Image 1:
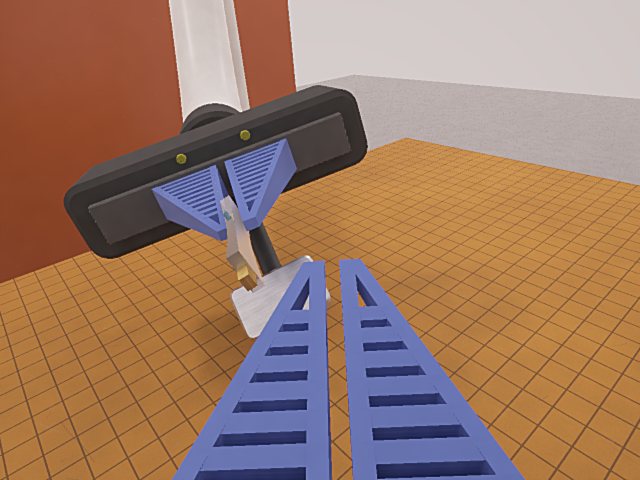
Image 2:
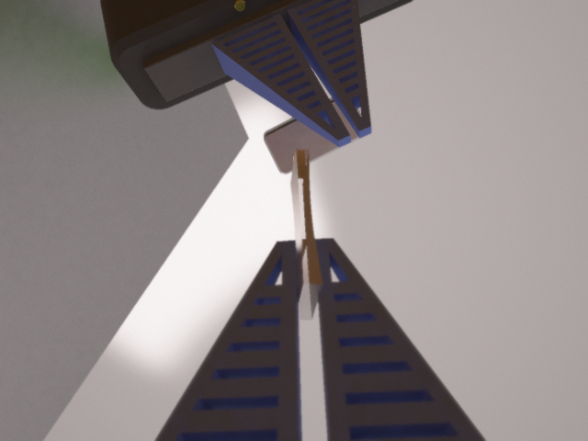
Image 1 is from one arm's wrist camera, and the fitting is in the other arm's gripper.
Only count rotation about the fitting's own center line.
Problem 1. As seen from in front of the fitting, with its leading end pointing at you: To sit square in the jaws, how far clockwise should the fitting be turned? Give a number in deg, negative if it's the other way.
12
